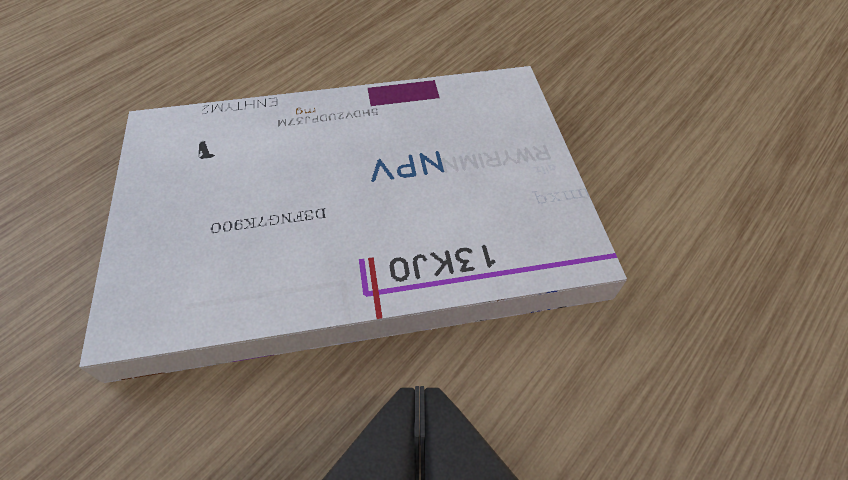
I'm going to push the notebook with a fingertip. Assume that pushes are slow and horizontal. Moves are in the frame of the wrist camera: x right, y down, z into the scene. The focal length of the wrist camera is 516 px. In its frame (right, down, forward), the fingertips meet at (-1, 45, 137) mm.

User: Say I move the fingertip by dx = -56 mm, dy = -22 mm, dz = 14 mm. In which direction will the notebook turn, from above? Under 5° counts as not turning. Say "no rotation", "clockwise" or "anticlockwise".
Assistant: clockwise
